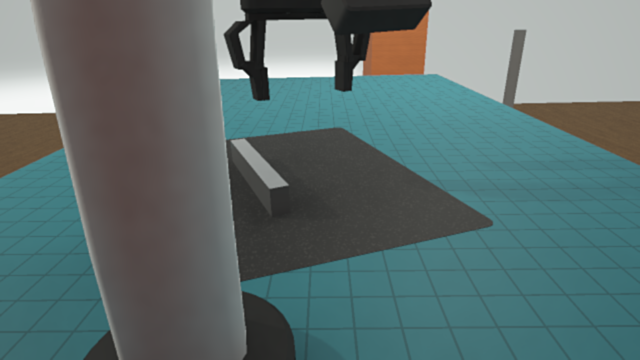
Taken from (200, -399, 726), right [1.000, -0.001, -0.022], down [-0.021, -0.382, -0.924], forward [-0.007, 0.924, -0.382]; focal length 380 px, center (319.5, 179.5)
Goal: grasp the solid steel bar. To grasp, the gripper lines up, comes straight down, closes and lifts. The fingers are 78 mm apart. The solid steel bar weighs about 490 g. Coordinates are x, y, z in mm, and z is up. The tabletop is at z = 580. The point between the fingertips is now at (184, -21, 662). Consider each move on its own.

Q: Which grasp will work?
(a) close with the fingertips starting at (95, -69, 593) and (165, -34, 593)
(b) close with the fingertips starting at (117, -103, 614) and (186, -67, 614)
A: (a)
